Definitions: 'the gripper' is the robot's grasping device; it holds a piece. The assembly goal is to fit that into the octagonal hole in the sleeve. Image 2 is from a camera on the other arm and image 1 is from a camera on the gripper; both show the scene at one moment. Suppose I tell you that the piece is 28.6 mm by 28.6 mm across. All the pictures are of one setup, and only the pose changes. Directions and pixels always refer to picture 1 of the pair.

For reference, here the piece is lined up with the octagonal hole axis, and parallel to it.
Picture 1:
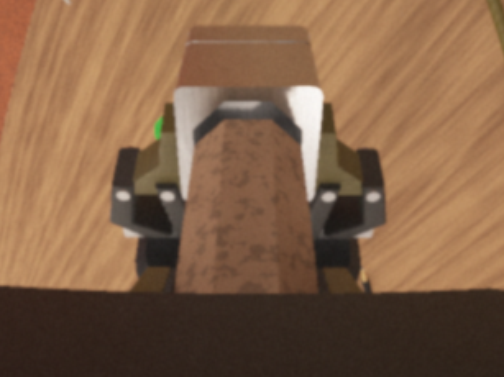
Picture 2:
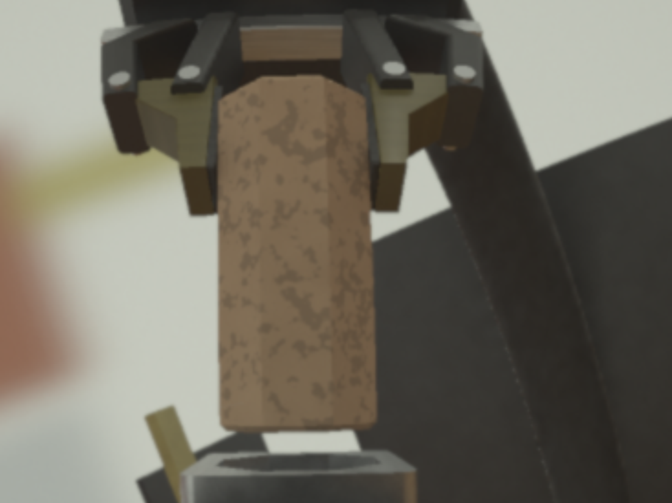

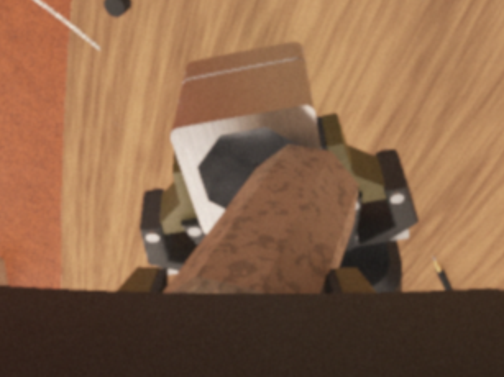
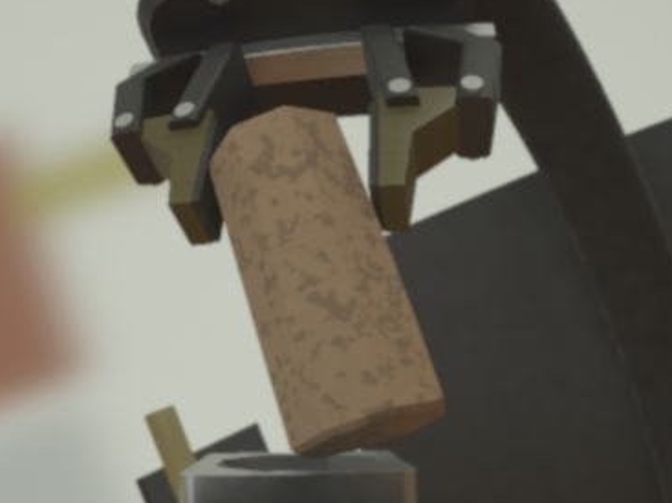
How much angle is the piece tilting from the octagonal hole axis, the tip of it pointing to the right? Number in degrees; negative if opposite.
17
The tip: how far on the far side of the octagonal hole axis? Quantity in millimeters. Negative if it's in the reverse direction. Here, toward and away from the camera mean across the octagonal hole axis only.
3.3
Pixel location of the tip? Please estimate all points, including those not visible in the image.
[306, 193]
